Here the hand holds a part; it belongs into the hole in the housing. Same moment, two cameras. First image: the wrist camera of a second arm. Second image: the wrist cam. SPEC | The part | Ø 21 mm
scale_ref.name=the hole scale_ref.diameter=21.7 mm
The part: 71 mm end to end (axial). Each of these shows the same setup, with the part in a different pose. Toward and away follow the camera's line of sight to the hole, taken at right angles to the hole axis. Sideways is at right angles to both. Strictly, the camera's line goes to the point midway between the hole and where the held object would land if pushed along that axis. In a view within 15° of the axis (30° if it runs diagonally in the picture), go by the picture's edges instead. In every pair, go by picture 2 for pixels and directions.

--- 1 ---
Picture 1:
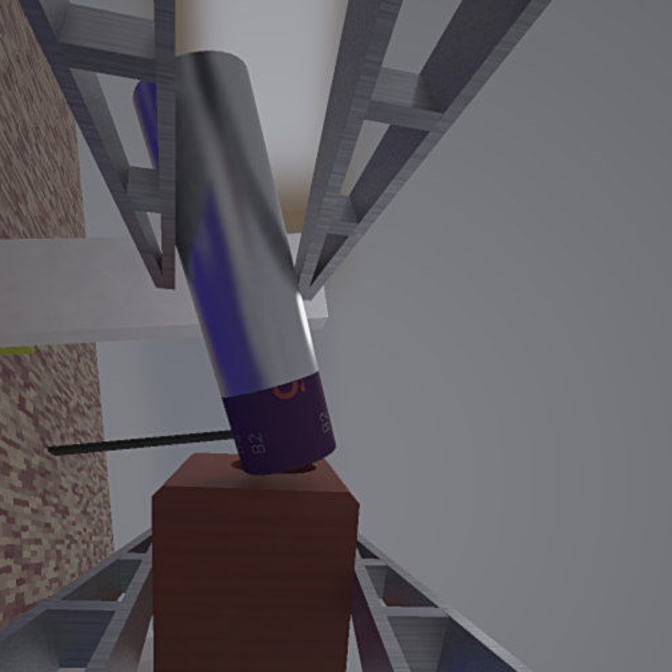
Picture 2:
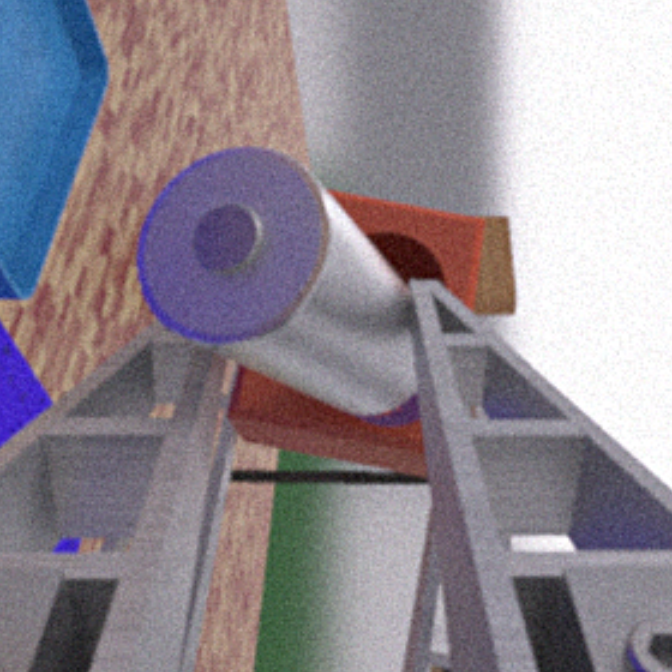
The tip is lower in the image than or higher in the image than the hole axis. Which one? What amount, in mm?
lower, 15.4 mm

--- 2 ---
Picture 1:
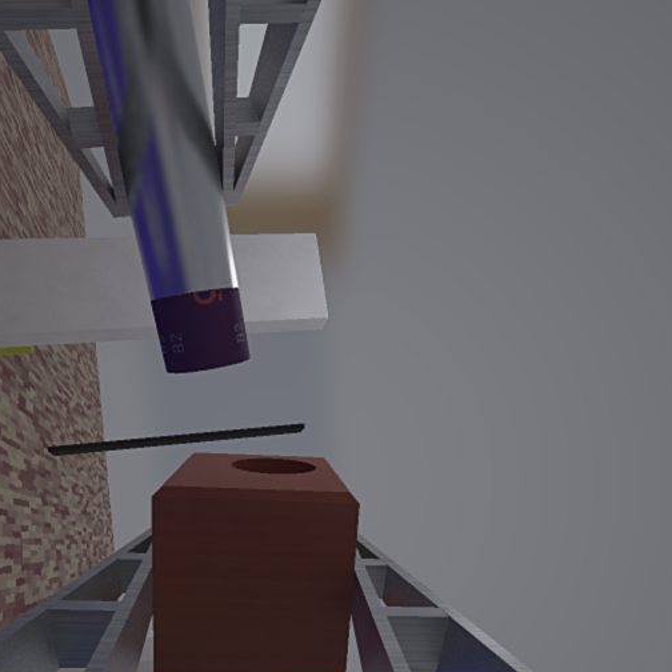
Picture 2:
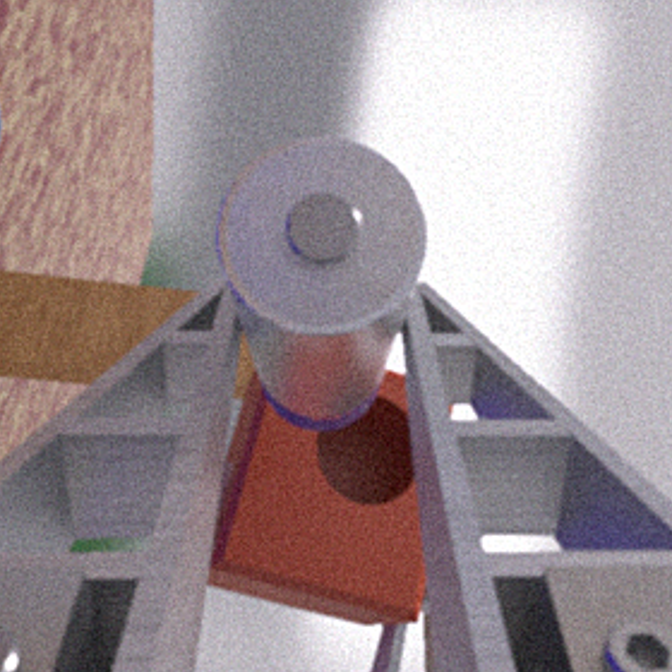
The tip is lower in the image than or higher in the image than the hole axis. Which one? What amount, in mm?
higher, 8.1 mm

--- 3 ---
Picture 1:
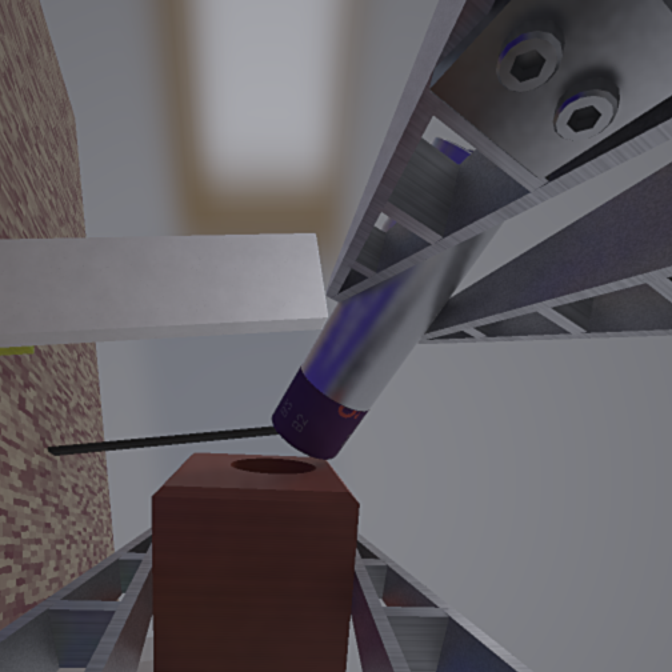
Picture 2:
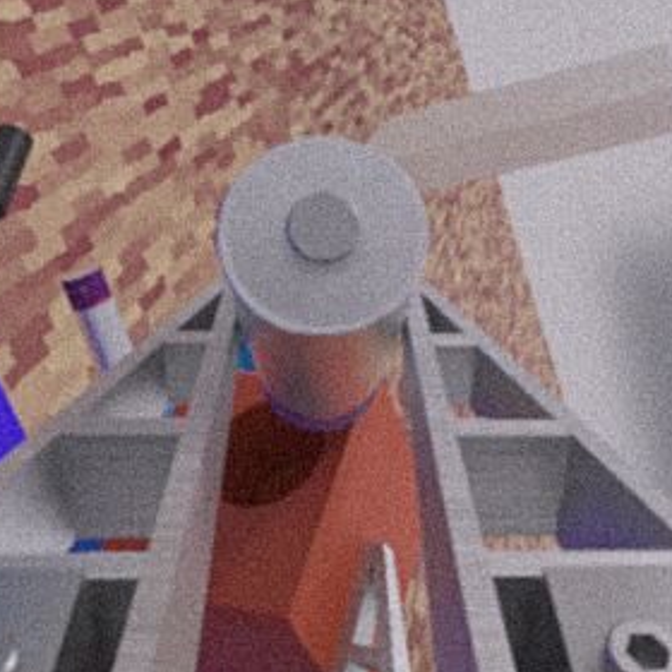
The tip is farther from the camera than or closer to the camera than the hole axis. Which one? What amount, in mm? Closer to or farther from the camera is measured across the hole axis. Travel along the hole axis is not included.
farther, 3.6 mm

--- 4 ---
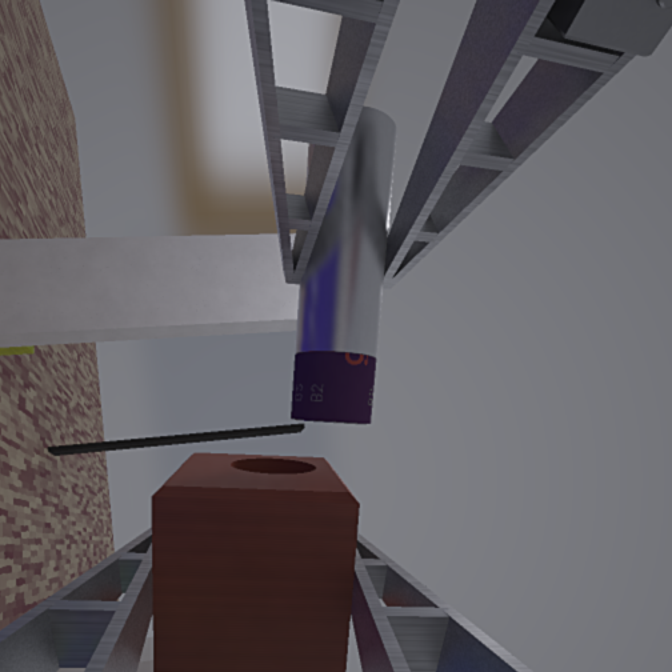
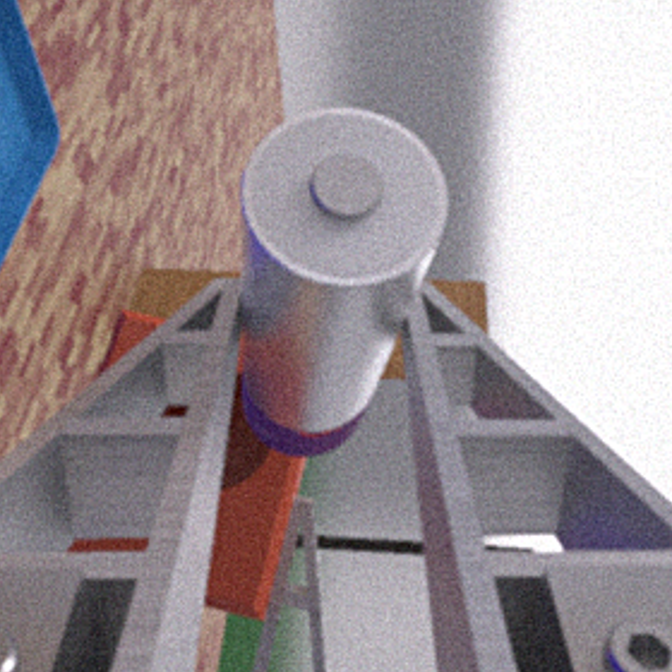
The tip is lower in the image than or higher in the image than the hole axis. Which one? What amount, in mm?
higher, 3.6 mm

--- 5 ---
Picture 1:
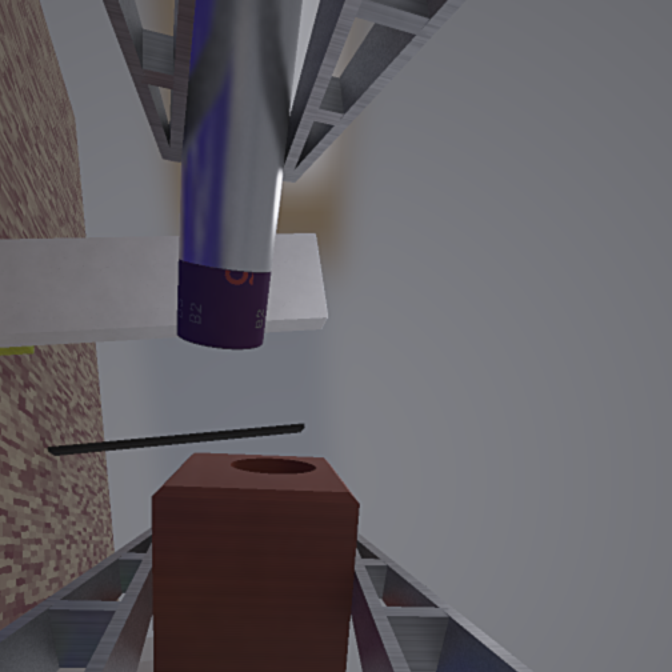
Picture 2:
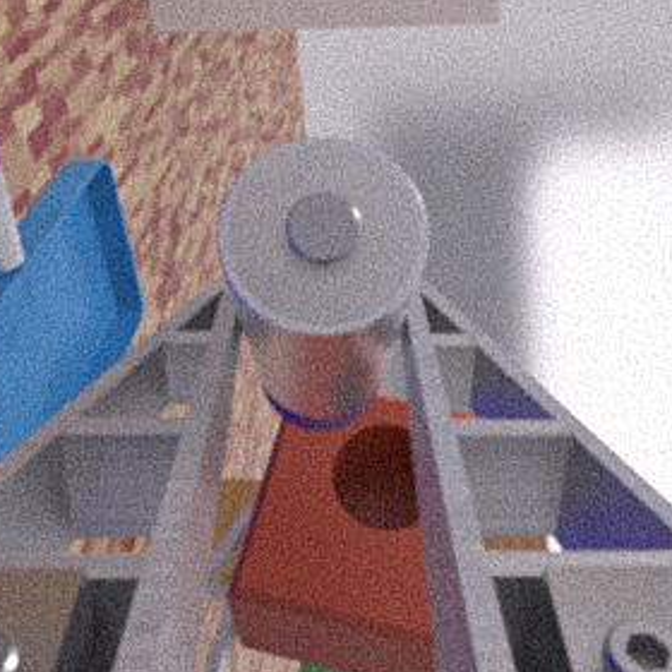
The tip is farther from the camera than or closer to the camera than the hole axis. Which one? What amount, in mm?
farther, 5.8 mm
